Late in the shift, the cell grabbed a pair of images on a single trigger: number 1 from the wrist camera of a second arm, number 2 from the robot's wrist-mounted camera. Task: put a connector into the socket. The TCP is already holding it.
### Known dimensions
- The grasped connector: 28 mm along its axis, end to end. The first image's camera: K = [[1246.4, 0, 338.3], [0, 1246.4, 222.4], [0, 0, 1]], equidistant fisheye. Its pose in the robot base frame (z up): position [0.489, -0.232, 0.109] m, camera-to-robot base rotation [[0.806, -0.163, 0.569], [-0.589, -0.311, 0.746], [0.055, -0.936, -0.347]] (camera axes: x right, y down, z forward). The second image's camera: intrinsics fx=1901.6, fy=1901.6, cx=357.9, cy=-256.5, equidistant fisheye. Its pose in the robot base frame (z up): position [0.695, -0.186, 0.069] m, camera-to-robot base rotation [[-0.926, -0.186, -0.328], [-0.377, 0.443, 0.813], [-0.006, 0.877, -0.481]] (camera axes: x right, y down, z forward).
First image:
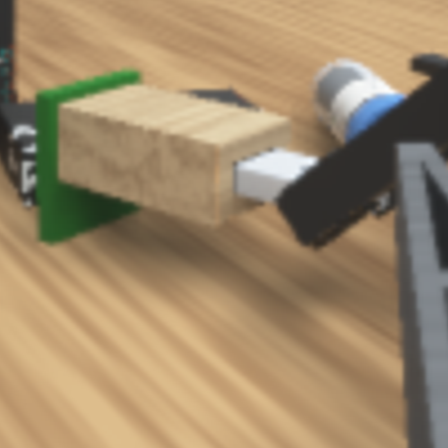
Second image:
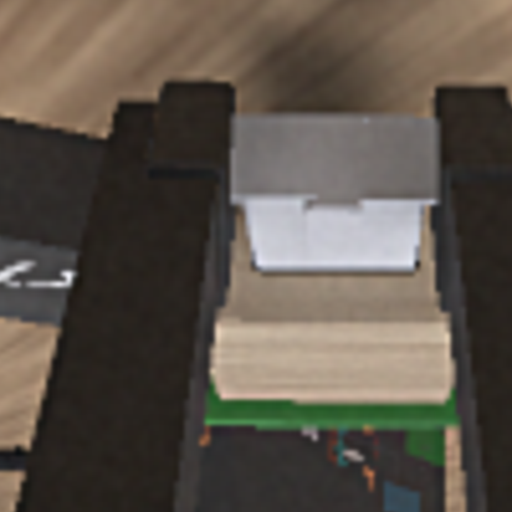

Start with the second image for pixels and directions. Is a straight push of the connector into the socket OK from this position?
Yes. It's lined up and straight, so push it straight in.
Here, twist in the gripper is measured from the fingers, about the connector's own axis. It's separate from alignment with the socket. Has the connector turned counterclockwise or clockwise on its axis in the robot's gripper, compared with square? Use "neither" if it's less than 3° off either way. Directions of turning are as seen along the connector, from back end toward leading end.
neither
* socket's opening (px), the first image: (255, 171)
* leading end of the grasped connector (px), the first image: (256, 171)
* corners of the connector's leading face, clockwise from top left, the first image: (234, 164), (277, 148), (276, 177), (234, 194)
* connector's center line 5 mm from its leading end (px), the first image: (274, 176)
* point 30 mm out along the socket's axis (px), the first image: (373, 201)
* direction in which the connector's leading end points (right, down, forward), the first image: [-0.85, -0.22, 0.48]
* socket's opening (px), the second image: (335, 237)
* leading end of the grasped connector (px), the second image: (335, 236)
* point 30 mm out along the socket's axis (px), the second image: (336, 150)
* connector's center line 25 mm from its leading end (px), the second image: (334, 167)
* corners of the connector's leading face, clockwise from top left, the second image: (255, 202), (415, 204), (415, 270), (254, 268)
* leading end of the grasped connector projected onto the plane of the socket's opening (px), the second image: (335, 237)
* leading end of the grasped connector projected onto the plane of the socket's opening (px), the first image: (255, 171)
